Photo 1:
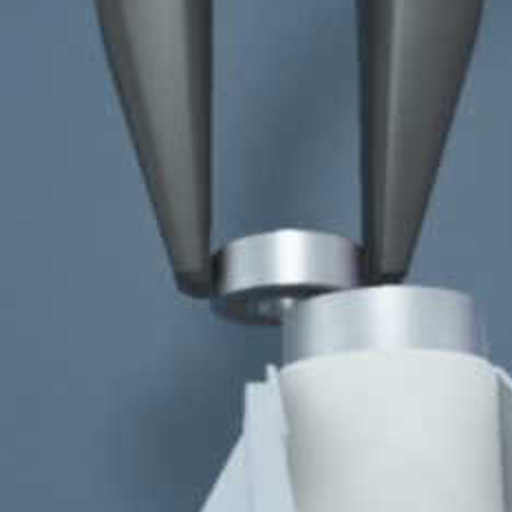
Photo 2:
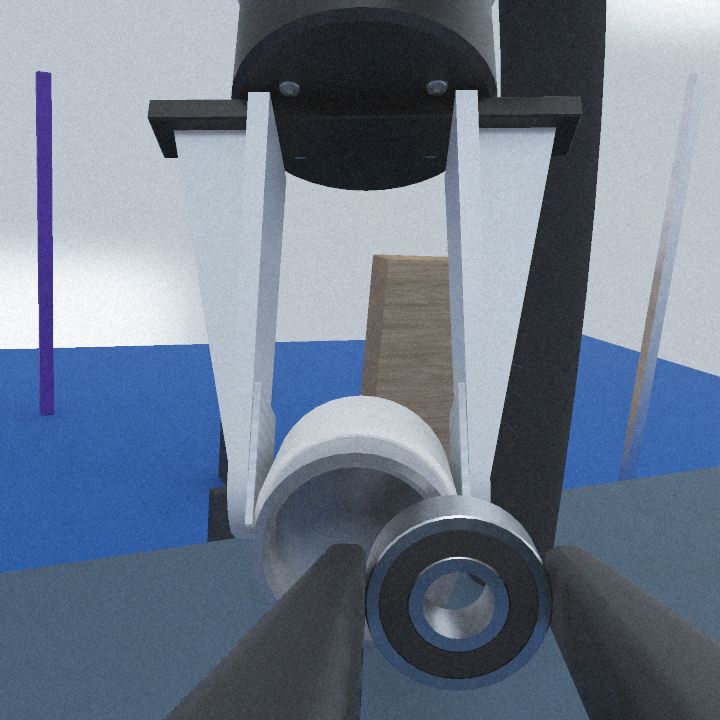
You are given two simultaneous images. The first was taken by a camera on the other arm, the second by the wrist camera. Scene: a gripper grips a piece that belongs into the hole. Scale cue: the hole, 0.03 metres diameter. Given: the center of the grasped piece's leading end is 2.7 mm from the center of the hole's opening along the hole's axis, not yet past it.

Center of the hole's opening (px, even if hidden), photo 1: [380, 317]
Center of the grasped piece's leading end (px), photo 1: [288, 307]
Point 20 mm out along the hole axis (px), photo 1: [377, 213]
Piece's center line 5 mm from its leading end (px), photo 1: [288, 281]
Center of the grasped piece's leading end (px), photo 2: [452, 578]
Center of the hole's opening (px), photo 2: [355, 553]
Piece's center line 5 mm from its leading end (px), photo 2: [455, 592]
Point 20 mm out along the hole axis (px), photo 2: [351, 610]
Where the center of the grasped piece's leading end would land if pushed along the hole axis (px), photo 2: [451, 571]
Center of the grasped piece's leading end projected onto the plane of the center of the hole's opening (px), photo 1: [288, 321]

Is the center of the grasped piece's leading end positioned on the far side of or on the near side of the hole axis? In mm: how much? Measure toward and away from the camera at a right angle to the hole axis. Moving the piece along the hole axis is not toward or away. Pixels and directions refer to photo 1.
Far side, 0.6 mm

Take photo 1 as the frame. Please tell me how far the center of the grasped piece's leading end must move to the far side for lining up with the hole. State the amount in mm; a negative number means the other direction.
-0.6

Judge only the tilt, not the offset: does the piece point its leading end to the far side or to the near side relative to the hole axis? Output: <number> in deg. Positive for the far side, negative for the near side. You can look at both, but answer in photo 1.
0

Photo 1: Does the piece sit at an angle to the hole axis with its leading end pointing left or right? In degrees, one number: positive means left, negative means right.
0

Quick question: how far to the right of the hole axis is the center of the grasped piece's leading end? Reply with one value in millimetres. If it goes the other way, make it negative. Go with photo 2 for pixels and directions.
16.1

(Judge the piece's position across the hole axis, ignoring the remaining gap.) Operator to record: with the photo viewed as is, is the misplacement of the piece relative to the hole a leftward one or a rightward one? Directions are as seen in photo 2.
Rightward
